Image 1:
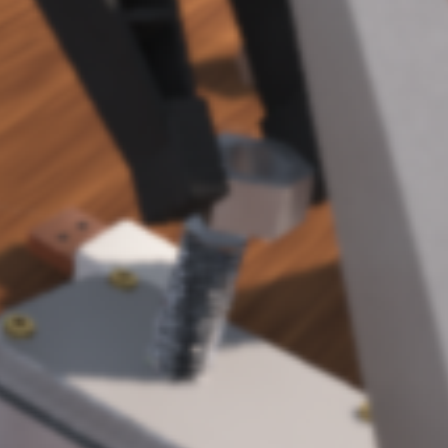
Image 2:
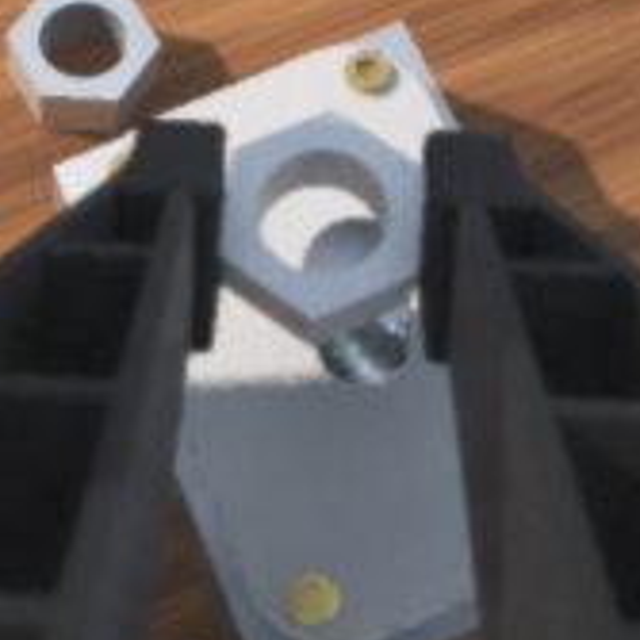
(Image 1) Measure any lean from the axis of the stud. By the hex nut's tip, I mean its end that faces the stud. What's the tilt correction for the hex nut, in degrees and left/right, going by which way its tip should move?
3° left
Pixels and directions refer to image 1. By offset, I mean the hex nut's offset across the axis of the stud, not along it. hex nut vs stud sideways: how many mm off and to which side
2.9 mm, right
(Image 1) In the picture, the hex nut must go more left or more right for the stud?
More left
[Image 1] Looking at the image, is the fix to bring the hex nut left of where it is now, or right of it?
The fix is to bring it left.
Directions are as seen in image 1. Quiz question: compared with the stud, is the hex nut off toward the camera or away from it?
Away from it
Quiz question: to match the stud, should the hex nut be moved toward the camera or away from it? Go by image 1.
Toward it
